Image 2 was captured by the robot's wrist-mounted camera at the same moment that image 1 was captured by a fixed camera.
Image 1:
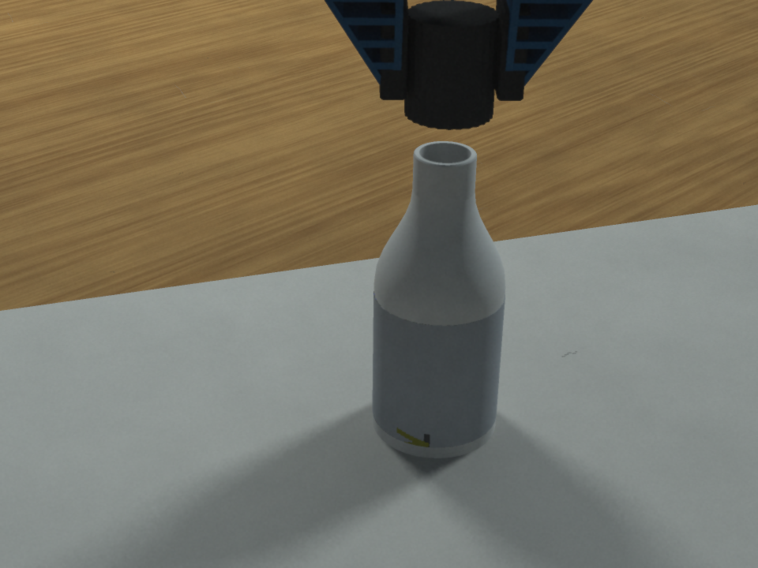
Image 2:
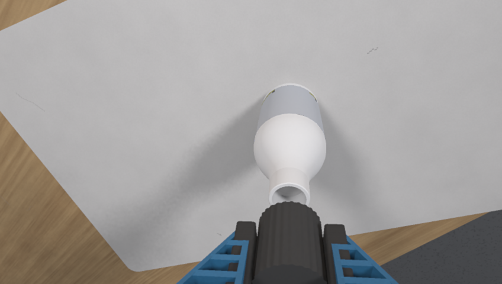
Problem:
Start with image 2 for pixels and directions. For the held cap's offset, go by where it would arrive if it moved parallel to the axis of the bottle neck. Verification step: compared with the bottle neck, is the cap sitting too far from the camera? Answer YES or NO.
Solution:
YES
